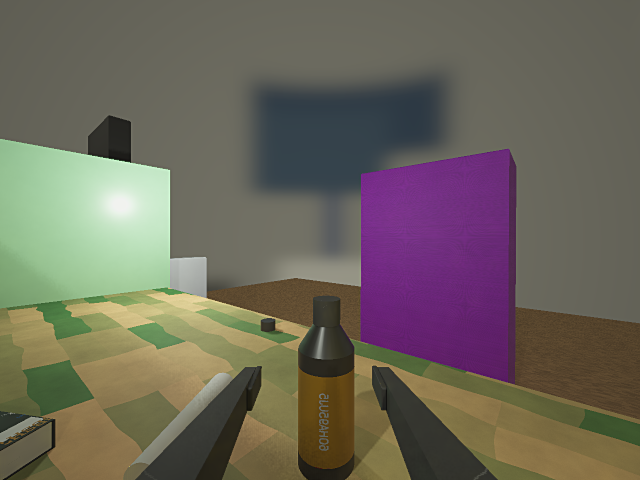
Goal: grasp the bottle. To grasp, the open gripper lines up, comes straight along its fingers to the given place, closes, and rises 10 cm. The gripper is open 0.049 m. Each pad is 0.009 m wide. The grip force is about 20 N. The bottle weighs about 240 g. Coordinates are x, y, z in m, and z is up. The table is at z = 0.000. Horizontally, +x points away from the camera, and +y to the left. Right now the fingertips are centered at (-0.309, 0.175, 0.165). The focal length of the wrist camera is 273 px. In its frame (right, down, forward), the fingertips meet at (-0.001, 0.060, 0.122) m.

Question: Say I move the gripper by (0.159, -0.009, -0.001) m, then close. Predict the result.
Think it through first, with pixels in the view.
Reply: Open fingertips: (303, 298) and (351, 298)
Their height above the table: 0.165 m
Way in: clear.
The fingers overlap it by 0.016 m from their tips.
Width at the pads: 0.027 m
Once gripped, the pads press on it head-on.
Weight: about 240 g
Center of mass: (326, 392)
The pads can hold that.
Answer: It's held firmly, and lifts cleanly.

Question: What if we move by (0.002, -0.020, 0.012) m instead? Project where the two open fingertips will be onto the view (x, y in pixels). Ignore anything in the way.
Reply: (306, 345) and (414, 345)

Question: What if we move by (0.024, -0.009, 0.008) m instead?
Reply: (288, 337) and (379, 337)

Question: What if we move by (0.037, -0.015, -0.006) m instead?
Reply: (300, 354) and (384, 354)

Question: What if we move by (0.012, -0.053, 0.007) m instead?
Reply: (375, 349) and (475, 349)

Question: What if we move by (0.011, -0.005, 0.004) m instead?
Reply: (276, 355) and (377, 355)

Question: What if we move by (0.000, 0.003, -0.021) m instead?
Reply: (255, 422) and (365, 422)

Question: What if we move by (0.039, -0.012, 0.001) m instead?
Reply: (297, 340) and (380, 340)

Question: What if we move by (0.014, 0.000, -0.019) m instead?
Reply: (268, 399) and (366, 399)
